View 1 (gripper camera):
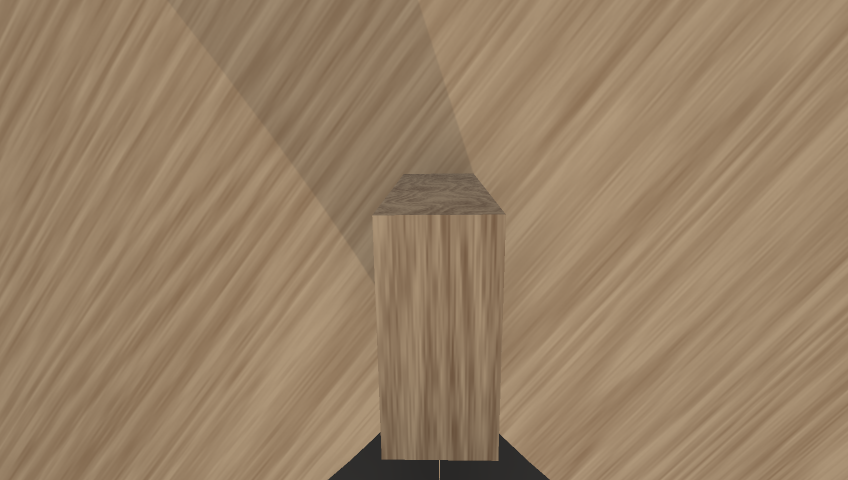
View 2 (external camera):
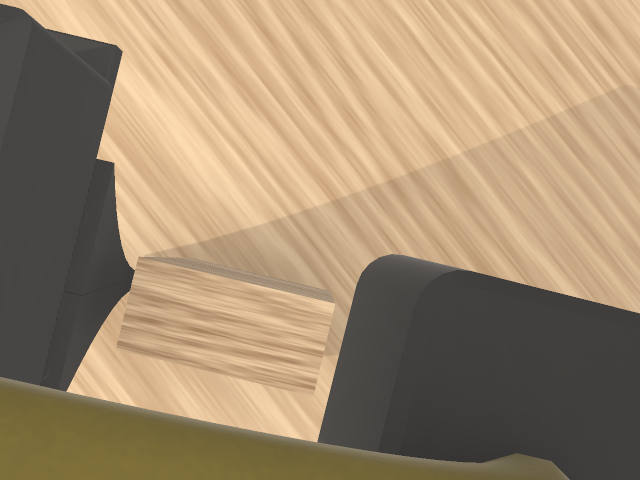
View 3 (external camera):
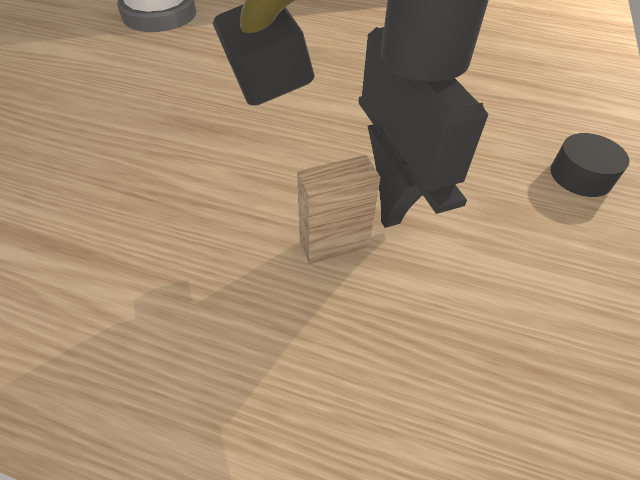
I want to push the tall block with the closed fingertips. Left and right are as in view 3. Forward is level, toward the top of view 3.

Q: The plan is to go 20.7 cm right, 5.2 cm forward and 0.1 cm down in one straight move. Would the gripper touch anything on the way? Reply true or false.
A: true
